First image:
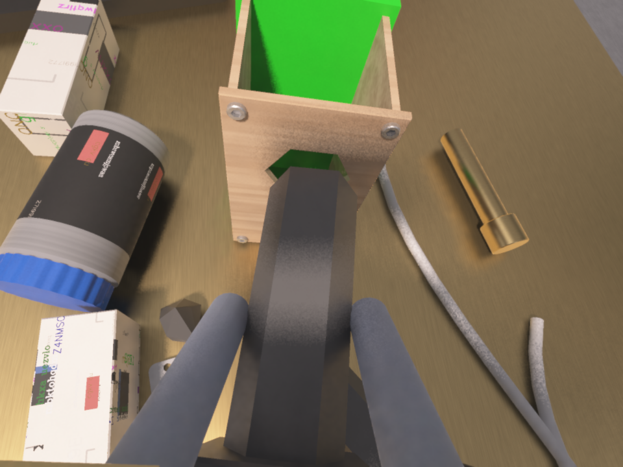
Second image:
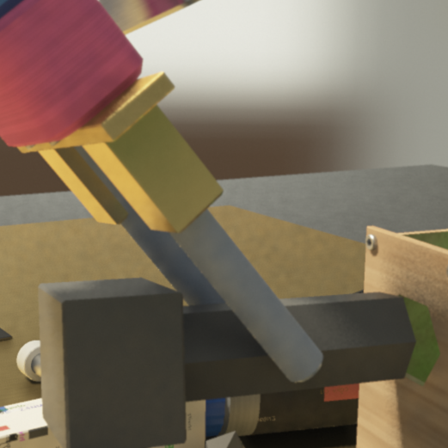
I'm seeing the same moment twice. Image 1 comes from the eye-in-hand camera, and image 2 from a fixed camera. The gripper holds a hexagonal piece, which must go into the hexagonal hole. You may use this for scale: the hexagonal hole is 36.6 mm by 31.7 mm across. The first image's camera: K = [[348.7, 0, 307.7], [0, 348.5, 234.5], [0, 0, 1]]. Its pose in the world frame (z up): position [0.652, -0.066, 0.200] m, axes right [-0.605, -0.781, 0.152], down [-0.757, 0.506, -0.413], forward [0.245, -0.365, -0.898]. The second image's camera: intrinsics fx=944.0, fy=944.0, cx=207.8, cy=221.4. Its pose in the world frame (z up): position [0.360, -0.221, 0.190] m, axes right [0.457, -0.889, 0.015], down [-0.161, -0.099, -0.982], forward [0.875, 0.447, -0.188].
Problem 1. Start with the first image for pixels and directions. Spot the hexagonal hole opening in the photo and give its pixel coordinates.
(308, 175)

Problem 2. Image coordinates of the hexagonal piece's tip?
(313, 191)

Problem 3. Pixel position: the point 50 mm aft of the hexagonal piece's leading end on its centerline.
(299, 316)

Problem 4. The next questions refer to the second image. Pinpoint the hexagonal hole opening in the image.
(410, 339)

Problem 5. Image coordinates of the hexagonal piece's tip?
(391, 334)

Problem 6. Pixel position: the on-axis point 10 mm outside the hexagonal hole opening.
(389, 342)

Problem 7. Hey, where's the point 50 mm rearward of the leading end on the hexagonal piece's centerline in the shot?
(269, 345)

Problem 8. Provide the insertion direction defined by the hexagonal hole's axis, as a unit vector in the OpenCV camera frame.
[0.91, -0.06, 0.40]

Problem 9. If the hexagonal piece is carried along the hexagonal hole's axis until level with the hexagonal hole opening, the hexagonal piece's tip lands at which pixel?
(414, 331)

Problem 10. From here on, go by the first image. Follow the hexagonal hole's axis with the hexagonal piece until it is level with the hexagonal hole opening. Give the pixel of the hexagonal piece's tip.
(313, 170)

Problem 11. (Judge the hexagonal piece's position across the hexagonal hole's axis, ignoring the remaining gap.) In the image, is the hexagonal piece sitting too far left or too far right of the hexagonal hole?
Right

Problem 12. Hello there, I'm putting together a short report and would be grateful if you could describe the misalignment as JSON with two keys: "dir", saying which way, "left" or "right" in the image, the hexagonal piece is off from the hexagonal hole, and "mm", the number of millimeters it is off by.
{"dir": "right", "mm": 2}

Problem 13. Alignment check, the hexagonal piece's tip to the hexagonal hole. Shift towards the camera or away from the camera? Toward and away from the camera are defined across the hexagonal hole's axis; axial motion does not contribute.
Away

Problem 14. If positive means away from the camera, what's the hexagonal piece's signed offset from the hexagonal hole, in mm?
-4 mm

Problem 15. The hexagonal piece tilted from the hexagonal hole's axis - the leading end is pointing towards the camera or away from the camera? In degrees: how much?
Away, 1°

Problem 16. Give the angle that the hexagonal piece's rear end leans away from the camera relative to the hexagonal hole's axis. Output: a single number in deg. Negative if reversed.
-1

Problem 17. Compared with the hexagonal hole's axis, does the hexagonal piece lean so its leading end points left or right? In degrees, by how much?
Right, 5°

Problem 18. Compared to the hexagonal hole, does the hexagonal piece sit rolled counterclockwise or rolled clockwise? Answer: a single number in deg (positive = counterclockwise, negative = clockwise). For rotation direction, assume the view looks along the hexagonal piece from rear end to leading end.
8

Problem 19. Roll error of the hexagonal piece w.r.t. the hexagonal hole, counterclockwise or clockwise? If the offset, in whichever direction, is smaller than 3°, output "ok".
Counterclockwise
